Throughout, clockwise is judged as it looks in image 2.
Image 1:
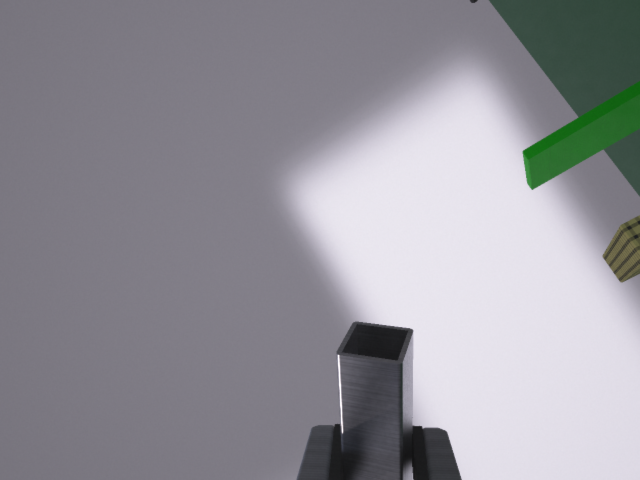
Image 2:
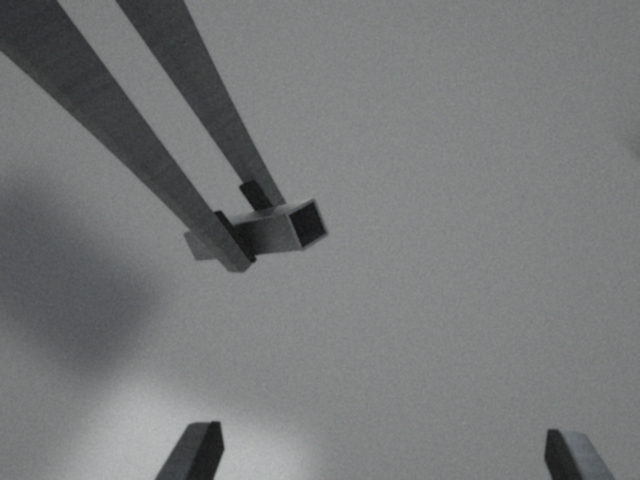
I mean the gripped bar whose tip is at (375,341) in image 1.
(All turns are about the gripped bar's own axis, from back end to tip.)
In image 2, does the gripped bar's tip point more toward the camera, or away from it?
Toward
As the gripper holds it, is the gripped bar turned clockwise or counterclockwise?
Clockwise
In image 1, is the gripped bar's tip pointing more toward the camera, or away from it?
Toward
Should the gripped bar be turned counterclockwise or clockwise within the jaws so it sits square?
Counterclockwise
